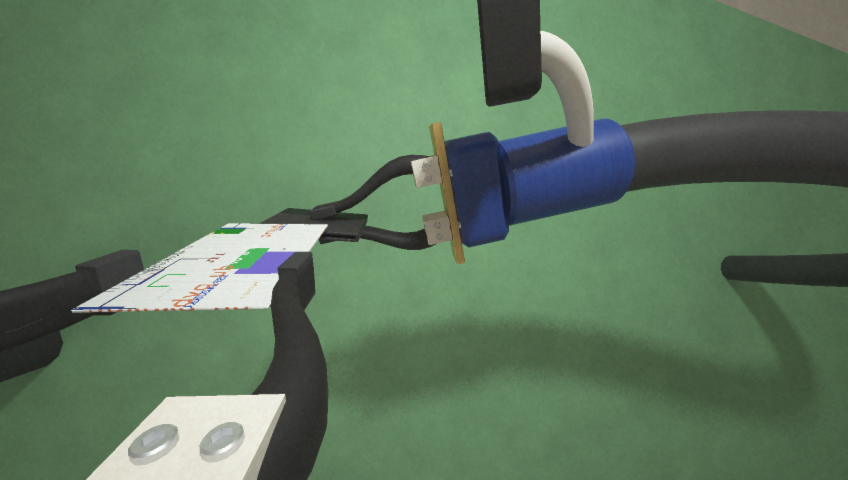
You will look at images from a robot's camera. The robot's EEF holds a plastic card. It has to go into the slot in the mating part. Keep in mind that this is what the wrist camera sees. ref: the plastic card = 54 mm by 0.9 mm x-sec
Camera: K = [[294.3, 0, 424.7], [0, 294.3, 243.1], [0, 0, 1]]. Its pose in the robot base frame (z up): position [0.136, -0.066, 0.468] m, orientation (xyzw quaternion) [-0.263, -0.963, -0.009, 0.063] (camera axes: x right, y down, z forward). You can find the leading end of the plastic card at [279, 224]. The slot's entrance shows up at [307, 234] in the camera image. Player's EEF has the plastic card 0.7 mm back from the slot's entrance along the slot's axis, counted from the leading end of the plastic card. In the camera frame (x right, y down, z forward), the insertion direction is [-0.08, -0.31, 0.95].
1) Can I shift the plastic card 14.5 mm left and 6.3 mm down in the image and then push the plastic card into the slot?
Not yet. That move goes the wrong way. Tilt the plastic card's rear end 3° up in the image, pivoting on its leading end. Roll it 4° clockwise, as seen from its rear end. Shift the plastic card 14.5 mm right and 6.3 mm down in the image. Then push it straight in.

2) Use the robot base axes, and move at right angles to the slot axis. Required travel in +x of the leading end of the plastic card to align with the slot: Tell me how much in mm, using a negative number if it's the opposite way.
-9.8

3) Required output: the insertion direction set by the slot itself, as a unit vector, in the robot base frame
[-0.20, -0.26, -0.94]

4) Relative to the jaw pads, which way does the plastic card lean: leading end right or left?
Left

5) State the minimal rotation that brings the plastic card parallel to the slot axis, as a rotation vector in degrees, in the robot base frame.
[3, 0, 0]
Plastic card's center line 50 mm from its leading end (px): [234, 260]
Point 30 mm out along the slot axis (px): [288, 251]
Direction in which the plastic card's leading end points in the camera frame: [-0.10, -0.35, 0.93]
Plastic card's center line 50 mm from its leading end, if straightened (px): [231, 255]
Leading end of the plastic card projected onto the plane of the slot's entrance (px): [279, 224]
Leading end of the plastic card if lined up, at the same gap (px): [306, 234]
